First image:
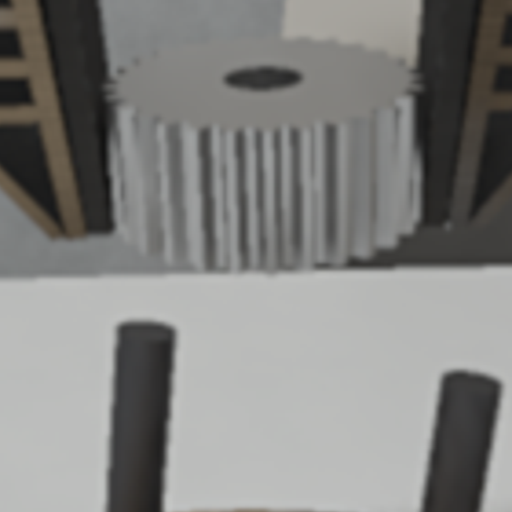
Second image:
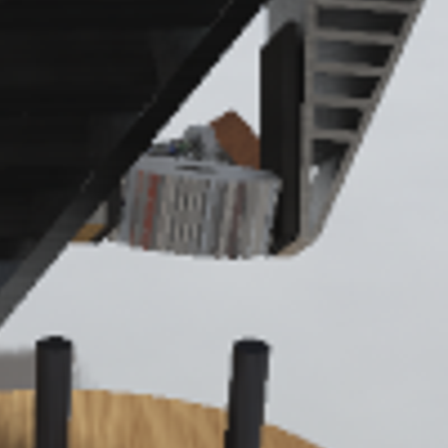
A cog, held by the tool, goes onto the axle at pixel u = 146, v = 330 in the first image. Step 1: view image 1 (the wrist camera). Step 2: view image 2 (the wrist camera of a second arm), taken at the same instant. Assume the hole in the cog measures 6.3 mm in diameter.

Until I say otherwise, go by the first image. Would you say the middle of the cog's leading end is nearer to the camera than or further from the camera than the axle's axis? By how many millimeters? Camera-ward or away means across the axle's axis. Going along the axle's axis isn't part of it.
Nearer, 7 mm

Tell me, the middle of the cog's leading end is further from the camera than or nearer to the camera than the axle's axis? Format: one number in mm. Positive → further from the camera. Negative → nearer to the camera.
-7

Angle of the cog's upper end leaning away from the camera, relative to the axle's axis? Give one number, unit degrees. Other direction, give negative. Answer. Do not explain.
-9

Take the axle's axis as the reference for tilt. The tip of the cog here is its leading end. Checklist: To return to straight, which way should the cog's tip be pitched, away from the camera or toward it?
The tip should be pitched 9° toward the camera.

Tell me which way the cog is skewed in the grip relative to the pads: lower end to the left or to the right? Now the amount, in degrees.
0°

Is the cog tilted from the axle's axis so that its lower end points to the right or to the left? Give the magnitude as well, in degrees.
Right, 7°

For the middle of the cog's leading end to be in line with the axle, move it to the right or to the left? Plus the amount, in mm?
Left, 9 mm

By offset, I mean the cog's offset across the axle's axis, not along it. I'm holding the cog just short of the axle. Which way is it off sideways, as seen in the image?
Right.
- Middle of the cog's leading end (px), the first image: [266, 208]
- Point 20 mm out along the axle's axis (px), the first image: [164, 106]
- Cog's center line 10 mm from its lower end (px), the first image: [263, 89]
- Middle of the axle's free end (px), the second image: [251, 346]
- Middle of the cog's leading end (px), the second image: [183, 243]
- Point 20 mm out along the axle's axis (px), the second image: [263, 216]
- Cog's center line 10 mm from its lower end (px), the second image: [194, 175]
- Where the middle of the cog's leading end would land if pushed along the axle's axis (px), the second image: [177, 331]
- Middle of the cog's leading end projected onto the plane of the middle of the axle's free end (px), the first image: [249, 369]
